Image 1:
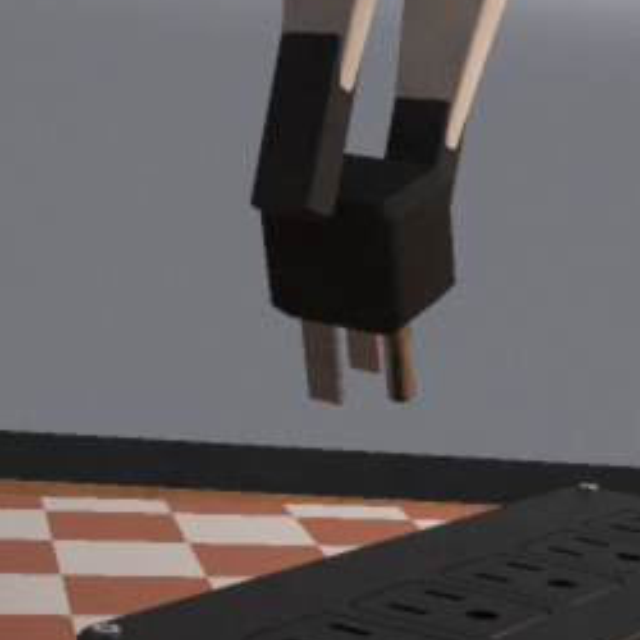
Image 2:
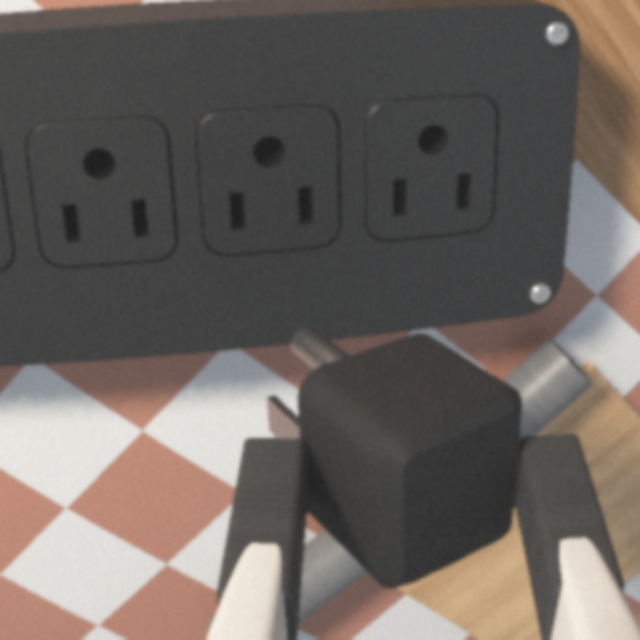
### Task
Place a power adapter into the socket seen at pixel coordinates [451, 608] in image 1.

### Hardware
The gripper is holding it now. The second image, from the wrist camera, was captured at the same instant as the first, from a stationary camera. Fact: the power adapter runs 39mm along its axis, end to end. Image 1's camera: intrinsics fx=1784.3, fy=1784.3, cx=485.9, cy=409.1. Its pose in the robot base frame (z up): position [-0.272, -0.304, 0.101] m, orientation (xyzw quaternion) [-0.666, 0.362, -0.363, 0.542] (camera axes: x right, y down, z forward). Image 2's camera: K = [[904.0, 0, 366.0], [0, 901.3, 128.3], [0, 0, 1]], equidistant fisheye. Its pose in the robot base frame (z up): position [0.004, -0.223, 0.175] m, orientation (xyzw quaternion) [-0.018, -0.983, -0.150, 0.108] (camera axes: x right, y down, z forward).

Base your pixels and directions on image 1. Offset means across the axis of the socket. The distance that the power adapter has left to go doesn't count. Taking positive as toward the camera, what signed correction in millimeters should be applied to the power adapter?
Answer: +9.3 mm

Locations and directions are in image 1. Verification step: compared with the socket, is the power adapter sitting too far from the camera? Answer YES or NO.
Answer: YES

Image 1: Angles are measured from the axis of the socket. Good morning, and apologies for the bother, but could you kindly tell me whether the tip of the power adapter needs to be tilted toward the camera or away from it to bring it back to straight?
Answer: Toward

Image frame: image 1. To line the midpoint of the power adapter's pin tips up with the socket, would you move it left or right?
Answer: Right

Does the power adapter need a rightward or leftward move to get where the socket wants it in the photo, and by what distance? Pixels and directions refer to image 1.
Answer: Rightward, 16.7 mm

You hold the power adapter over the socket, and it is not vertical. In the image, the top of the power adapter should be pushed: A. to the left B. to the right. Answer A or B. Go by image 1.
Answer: B

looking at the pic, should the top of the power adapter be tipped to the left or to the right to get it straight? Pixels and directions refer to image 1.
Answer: right
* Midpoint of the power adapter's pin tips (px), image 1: (372, 391)
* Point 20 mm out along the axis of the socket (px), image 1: (462, 492)
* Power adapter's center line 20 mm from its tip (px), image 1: (363, 284)
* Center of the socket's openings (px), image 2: (270, 182)
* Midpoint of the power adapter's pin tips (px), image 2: (304, 372)
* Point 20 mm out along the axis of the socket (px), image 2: (285, 225)
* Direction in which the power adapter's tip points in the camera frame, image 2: [-0.55, -0.21, 0.81]
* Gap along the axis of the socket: 34.5 mm
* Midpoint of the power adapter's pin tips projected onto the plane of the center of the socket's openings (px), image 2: (276, 276)
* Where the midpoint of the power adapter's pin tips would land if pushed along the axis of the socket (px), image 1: (356, 586)
